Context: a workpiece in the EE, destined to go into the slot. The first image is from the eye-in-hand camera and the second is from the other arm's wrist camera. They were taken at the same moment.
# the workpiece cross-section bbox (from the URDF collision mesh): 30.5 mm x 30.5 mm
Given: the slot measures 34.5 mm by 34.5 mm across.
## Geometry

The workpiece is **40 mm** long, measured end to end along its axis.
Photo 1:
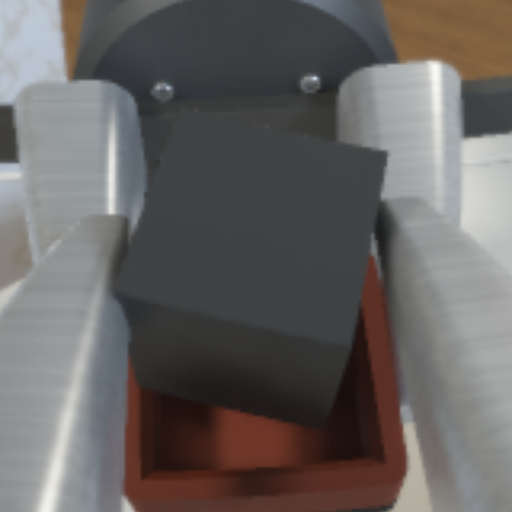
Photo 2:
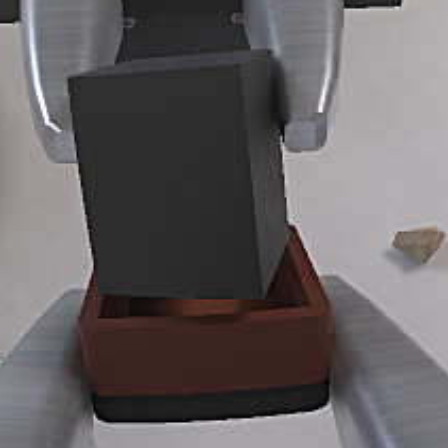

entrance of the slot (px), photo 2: [201, 269]
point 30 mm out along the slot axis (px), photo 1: [246, 293]
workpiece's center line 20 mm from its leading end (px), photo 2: [189, 168]
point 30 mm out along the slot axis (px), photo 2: [193, 129]
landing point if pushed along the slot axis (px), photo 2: [202, 282]
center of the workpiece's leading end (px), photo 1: [251, 328]

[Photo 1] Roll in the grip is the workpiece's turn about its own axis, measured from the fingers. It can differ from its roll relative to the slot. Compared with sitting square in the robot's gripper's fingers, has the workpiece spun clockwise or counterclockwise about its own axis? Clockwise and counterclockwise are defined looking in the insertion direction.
clockwise
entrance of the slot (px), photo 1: [254, 369]
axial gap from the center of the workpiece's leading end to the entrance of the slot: 3.8 mm

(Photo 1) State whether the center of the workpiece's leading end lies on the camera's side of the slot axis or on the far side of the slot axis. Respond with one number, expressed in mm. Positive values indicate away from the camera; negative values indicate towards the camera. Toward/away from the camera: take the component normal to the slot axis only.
+6.2

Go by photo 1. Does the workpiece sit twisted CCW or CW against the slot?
It sits twisted 17° CW.

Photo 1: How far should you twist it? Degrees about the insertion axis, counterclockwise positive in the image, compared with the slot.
+17
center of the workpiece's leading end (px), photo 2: [201, 265]

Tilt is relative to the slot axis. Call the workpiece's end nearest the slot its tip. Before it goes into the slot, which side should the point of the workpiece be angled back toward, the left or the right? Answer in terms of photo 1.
It should be angled back toward the right.

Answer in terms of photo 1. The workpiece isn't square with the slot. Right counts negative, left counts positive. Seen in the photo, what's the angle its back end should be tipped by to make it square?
3°

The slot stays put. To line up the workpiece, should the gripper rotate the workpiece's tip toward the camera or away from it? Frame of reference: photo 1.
Rotate the tip 3° toward the camera.

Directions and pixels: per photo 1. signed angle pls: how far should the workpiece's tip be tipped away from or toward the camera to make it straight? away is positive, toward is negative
-3°
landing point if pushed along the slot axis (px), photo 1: [252, 337]

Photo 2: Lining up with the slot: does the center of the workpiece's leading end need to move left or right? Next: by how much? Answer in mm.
0.0 mm
